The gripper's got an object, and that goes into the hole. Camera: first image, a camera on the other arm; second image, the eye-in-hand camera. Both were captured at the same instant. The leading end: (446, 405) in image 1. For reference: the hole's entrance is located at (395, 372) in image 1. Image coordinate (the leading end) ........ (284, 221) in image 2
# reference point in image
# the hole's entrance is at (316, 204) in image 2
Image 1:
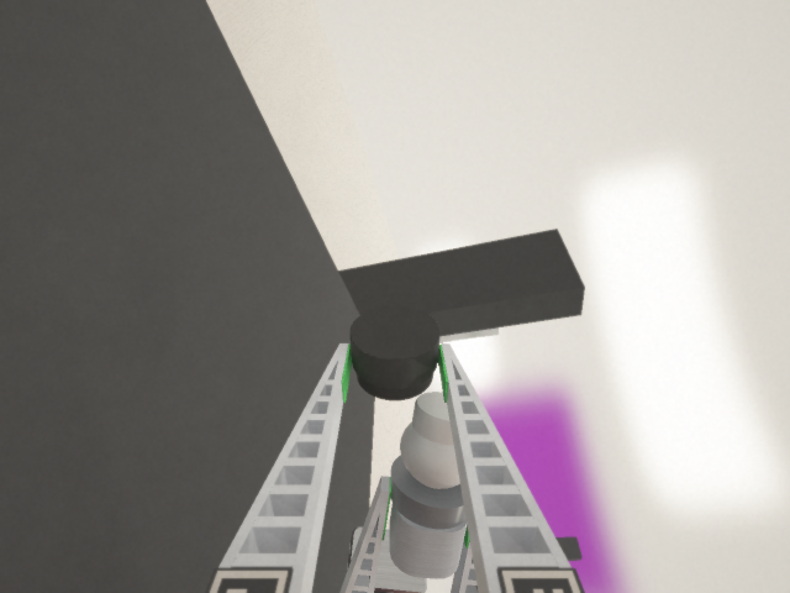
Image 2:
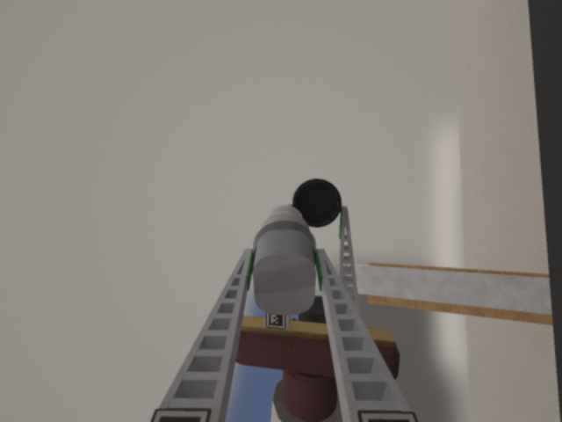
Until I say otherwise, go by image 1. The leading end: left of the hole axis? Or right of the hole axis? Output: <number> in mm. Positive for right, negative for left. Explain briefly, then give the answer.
Leading end at (446, 405), hole at (395, 372)
Gap along the axis ≈ 7.0 mm
Pushed straight in, it lands at (447, 393)
Its miss has a component of 53.7 px right
Scale that way ≈ 2.31 px/mm
Offset = 53.7 / 2.31 = 23.2 mm
Answer: 23.2

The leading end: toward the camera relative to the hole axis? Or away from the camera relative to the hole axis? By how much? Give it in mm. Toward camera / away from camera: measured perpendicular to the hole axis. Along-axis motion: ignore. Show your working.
Leading end at (446, 405), hole at (395, 372)
Gap along the axis ≈ 7.0 mm
Pushed straight in, it lands at (447, 393)
Its miss has a component of 18.0 px toward the camera
Scale that way ≈ 1.65 px/mm
Offset = 18.0 / 1.65 = 10.9 mm
Answer: Toward, 10.9 mm

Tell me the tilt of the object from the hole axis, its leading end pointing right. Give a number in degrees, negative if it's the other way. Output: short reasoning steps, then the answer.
Leading end at (446, 405)
50 mm back along its center line: (428, 505)
If it were straight, that would be at (439, 475)
The difference has a component of 11.3 px left
At about 2.11 px/mm, that's 11.3 / 2.11 = 5.4 mm
Its rear end leans asin(5.4 / 50) = 6° that way, so its leading end points right
Answer: 6

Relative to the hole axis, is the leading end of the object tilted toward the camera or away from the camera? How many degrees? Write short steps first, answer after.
Leading end at (446, 405)
50 mm back along its center line: (428, 505)
If it were straight, that would be at (439, 475)
The difference has a component of 35.3 px toward the camera
At about 1.99 px/mm, that's 35.3 / 1.99 = 17.7 mm
Its rear end leans asin(17.7 / 50) = 21° that way, so its leading end points away from the camera
Answer: Away, 21 degrees
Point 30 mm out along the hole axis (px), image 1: (395, 418)
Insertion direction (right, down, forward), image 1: [0.00, -0.85, -0.53]
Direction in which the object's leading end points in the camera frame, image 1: [0.14, -0.97, -0.20]
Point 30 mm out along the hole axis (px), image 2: (315, 207)
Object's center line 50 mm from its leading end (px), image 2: (284, 264)
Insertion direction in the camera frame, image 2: [0.15, -0.10, 0.98]
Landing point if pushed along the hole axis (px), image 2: (285, 220)

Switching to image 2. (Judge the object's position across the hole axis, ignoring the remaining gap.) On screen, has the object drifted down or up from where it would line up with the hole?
Down

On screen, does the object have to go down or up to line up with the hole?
Up
